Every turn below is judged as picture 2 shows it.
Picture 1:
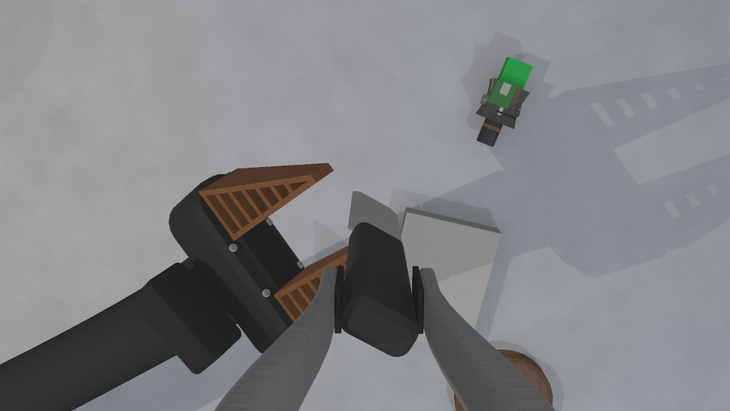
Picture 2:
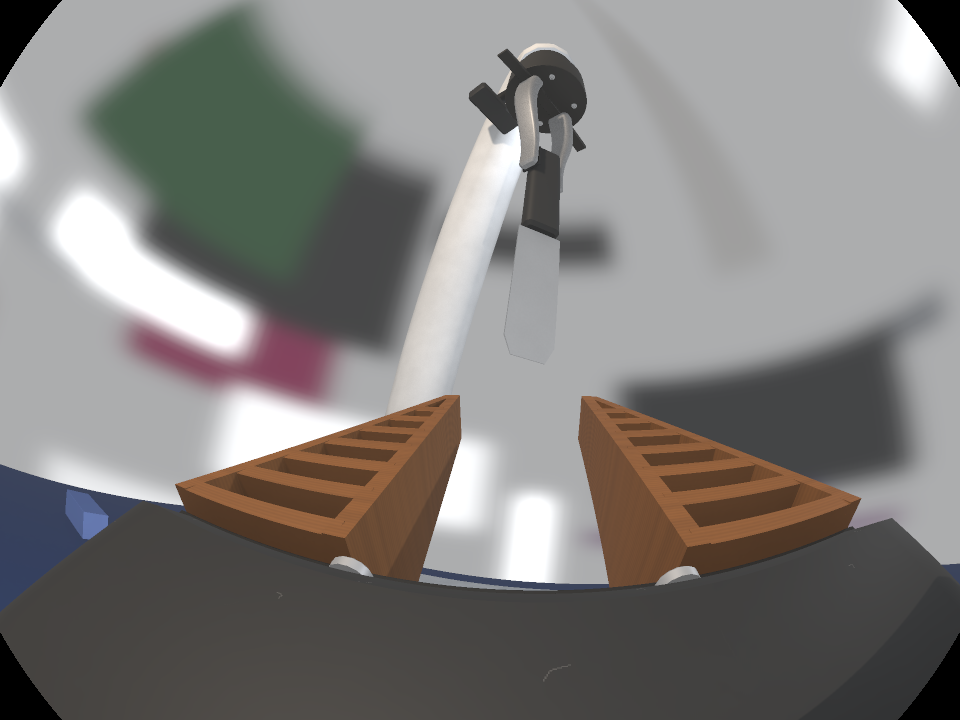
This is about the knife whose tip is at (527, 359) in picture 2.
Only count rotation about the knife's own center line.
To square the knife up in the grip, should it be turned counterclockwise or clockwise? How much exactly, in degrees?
clockwise, 29°

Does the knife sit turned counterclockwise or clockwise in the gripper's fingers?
counterclockwise
